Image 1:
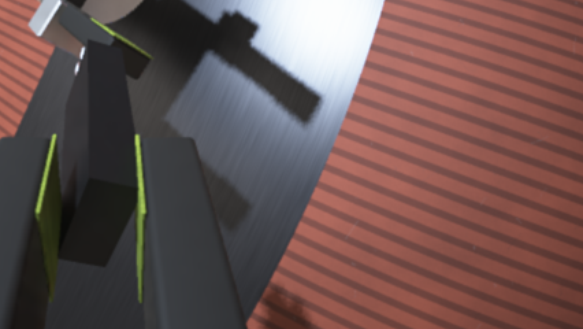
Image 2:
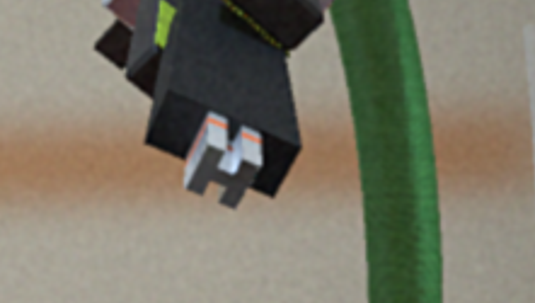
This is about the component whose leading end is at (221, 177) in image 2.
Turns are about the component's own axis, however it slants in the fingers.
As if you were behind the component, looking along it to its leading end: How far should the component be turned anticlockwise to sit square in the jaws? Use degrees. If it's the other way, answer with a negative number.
19
